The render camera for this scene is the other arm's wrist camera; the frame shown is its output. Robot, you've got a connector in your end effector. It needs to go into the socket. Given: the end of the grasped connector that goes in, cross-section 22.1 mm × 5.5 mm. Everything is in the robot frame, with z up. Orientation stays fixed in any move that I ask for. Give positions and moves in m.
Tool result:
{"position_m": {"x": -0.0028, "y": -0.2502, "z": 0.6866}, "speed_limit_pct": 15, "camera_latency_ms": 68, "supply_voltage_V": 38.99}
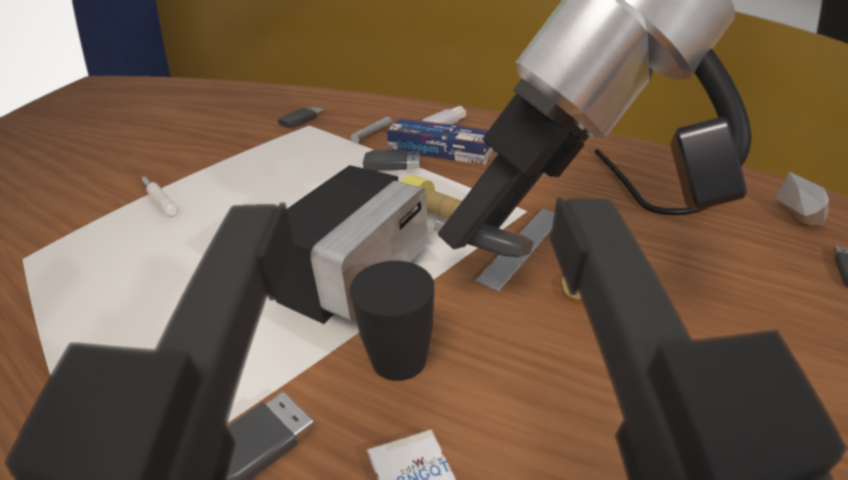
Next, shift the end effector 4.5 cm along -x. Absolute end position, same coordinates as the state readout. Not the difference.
{"x": -0.0478, "y": -0.2502, "z": 0.6866}
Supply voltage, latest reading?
38.99 V
